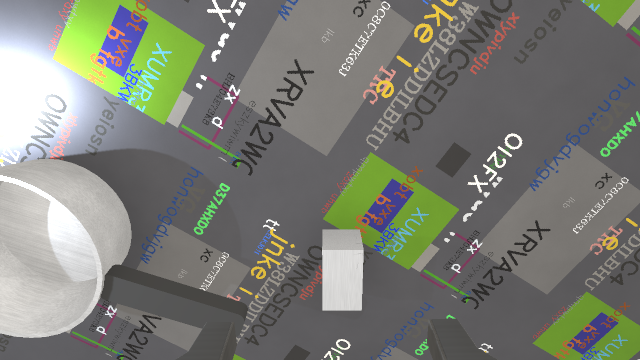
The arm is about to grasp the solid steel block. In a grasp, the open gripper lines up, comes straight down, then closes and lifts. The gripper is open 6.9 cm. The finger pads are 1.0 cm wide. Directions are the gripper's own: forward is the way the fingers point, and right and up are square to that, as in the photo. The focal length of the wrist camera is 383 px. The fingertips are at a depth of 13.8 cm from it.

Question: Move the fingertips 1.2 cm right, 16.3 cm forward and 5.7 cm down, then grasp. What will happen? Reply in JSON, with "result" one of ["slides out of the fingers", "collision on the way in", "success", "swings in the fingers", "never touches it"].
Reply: {"result": "success"}

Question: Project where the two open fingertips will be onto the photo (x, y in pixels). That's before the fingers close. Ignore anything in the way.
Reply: [301, 247] and [386, 245]
